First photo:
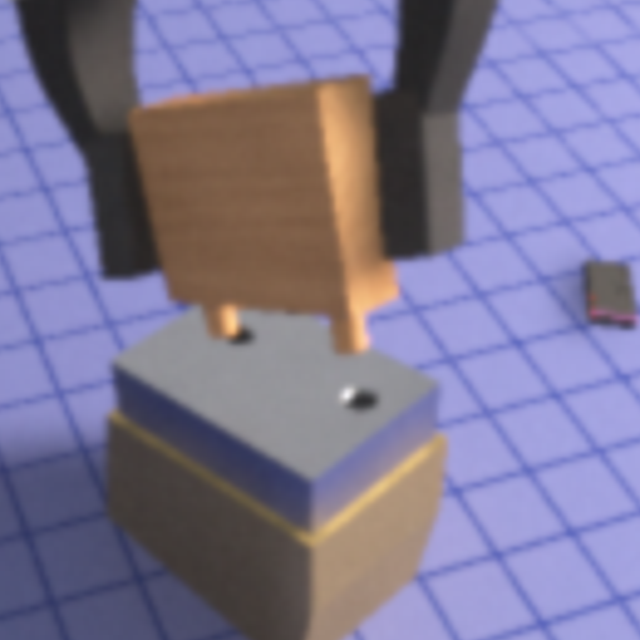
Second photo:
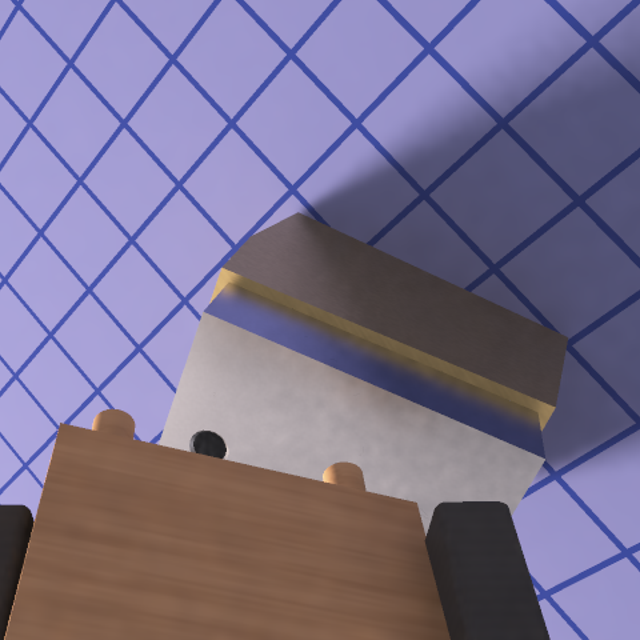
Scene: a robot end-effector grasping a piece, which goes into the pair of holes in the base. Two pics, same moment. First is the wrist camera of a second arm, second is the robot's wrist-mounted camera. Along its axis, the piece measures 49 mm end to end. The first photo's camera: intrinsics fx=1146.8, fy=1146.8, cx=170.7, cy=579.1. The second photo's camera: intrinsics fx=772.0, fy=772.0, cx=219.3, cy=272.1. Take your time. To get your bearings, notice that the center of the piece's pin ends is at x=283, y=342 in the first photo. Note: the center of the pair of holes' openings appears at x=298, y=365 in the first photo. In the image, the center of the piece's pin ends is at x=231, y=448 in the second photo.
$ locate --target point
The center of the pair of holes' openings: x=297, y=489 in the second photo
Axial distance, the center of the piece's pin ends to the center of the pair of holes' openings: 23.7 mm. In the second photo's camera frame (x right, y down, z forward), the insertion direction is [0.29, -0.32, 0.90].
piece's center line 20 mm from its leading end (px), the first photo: x=266, y=247
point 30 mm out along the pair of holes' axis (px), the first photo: x=297, y=254
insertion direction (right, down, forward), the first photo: [0.08, 0.67, 0.74]
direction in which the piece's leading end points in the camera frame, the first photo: [0.22, 0.87, 0.45]
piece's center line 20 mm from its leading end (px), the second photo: x=232, y=553
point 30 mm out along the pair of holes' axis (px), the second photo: x=260, y=596
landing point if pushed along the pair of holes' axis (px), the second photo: x=266, y=382
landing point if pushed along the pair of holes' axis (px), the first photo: x=284, y=430

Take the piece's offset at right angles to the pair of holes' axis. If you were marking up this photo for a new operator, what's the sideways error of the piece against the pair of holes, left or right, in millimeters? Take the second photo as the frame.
Left, 13 mm

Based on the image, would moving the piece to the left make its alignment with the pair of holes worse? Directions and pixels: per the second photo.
Yes

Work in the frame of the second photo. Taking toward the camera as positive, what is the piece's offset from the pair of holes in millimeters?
19 mm

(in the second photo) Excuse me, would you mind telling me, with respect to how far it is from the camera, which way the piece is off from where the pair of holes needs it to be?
Too near the camera

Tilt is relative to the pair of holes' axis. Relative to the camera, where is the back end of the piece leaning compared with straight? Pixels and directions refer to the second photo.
Away from the camera

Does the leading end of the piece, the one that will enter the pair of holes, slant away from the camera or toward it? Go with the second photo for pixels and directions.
toward

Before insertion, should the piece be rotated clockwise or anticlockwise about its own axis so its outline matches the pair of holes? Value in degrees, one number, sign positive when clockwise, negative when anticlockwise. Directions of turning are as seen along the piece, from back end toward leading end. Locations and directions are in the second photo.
-1

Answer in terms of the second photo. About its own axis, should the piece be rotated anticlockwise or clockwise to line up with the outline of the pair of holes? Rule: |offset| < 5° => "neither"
neither

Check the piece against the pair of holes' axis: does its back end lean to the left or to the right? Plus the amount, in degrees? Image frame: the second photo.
right, 20°

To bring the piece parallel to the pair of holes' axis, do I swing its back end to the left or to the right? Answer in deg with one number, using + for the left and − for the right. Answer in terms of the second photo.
+20

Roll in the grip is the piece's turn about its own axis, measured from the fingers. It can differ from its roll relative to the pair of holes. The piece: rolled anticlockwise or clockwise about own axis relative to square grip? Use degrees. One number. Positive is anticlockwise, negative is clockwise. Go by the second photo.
-18
